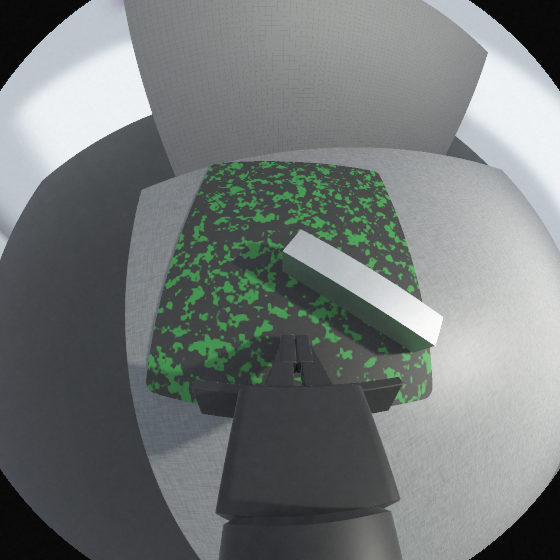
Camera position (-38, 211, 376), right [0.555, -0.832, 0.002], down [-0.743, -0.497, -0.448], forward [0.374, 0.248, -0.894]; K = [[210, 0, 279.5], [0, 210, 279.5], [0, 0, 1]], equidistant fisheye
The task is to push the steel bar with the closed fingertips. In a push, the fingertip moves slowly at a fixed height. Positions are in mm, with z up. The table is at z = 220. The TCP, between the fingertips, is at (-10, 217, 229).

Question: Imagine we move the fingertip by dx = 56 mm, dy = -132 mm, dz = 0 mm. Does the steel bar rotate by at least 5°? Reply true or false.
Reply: false

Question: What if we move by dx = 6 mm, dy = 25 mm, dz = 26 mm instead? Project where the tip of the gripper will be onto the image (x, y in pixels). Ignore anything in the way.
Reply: (267, 302)
